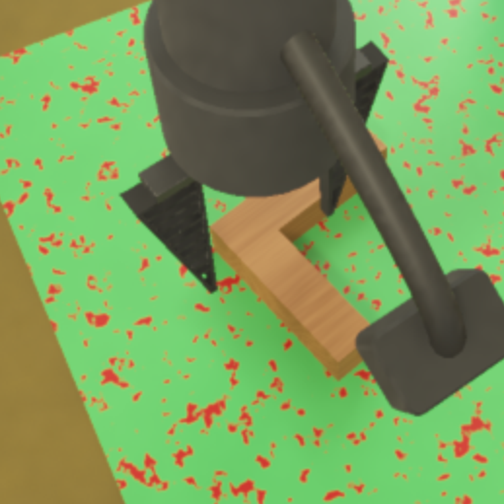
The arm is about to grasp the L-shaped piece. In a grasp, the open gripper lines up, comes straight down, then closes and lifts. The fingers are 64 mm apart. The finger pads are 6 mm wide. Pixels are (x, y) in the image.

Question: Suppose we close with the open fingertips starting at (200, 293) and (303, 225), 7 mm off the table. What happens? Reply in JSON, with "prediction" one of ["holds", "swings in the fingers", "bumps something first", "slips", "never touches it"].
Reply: {"prediction": "bumps something first"}
